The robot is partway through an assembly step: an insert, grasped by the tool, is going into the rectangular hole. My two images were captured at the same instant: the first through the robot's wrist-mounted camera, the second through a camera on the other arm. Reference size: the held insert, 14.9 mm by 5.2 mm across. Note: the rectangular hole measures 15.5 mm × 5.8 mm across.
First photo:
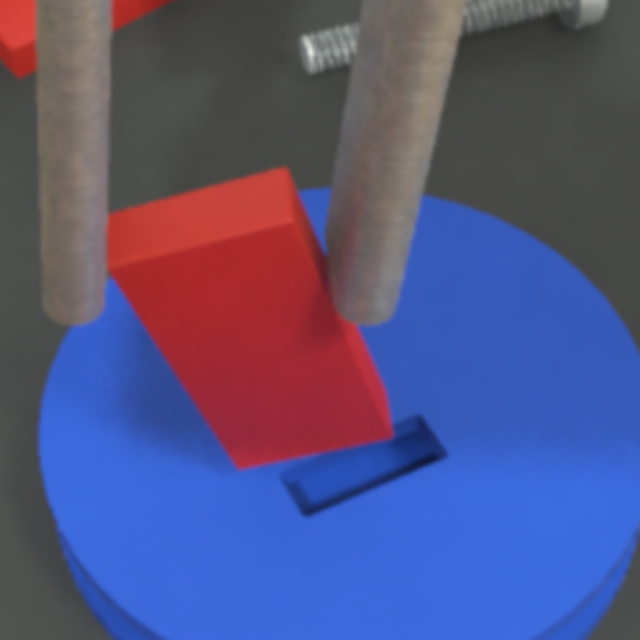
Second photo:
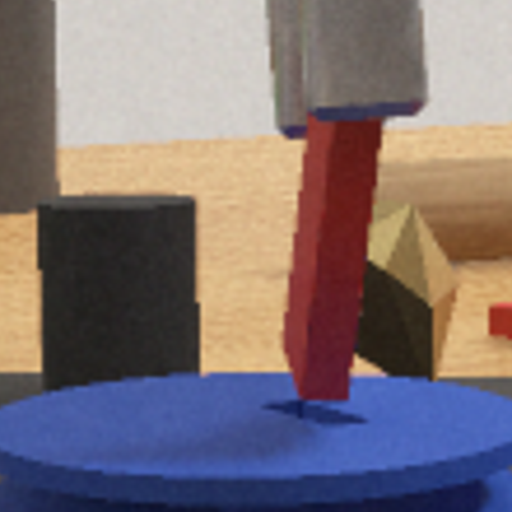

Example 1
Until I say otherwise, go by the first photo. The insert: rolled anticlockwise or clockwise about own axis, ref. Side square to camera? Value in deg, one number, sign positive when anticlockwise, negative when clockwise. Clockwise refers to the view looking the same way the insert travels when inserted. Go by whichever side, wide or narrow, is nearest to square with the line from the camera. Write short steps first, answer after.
Across its lower end, its midline runs from [235, 448] to [390, 415]
Square to the camera, that would run from [241, 469] to [383, 394]
So it's rolled about 19° clockwise
Answer: -19

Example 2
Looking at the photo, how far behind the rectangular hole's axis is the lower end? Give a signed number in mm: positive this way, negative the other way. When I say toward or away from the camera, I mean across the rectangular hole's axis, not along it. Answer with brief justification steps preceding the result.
The first photo: lower end at [312, 431], rectangular hole at [363, 465]
The second photo: lower end at [313, 374], rectangular hole at [314, 412]
Let g be the gap along the axis, d the offset away from the first photo's camera, and s the offset to the right in the first photo
s ≈ -4.7 mm
In the first photo it looks 3.0 mm out along the axis: 0.55 g + 0.83 d + 0.02 s = 3.0
In the second photo it looks 4.1 mm out along the axis: 0.98 g - 0.01 d + 0.19 s = 4.1
Solving: g = 5.1 mm, d = 0.3 mm
Answer: +0.3

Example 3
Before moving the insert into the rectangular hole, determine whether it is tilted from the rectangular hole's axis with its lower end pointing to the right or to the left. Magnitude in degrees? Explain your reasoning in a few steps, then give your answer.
Lower end at [312, 431]
30 mm back along its center line: [216, 257]
If it were straight, that would be at [304, 214]
The difference has a component of 87.8 px to the left
At about 12.75 px/mm, that's 87.8 / 12.75 = 6.9 mm
Its top leans asin(6.9 / 30) = 13° that way, so its lower end points to the right
Answer: right, 13°

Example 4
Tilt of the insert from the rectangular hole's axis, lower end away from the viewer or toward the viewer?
away

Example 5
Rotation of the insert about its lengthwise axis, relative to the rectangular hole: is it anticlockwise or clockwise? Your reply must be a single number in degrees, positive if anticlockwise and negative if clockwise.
-22
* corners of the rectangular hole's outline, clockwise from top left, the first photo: [276, 473], [419, 412], [450, 456], [304, 519]
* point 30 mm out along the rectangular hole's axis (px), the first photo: [365, 259]
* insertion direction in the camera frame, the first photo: [0.14, 0.58, 0.80]
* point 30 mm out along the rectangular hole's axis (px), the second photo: [311, 138]
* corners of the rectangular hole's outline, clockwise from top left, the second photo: [257, 405], [302, 399], [375, 421], [328, 427]
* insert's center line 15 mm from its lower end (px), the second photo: [329, 243]
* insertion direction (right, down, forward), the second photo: [0.01, 0.99, 0.15]
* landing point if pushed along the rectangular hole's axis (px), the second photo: [314, 421]
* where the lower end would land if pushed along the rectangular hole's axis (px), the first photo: [313, 461]

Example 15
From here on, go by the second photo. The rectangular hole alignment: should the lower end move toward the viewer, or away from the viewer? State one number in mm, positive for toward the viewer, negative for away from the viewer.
-4.8
